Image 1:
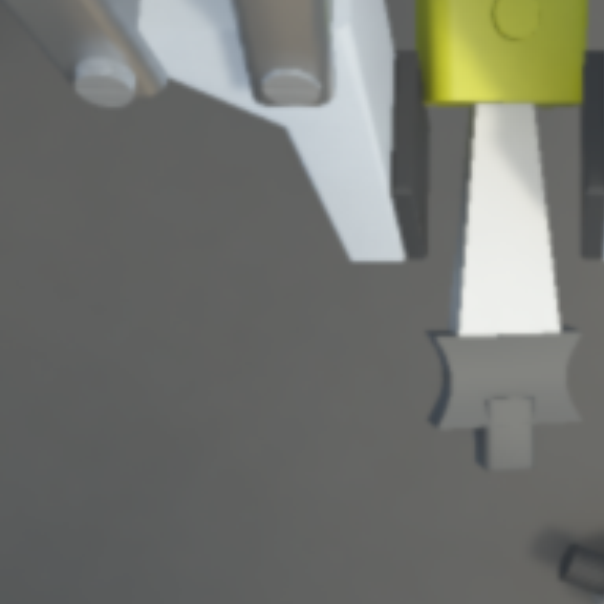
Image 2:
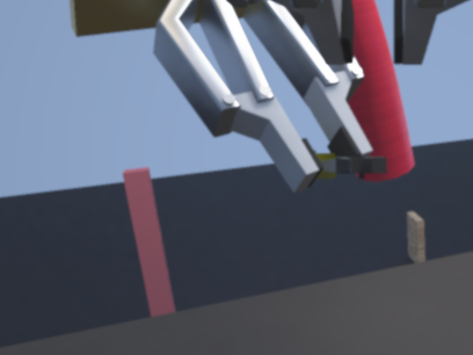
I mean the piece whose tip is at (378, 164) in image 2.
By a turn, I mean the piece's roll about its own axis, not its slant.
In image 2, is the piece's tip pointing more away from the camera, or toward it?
Toward
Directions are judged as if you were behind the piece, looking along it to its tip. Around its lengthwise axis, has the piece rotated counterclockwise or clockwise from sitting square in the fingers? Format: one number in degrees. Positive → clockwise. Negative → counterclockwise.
-17
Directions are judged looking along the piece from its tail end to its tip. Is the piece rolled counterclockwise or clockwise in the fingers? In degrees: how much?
Counterclockwise, 17 deg
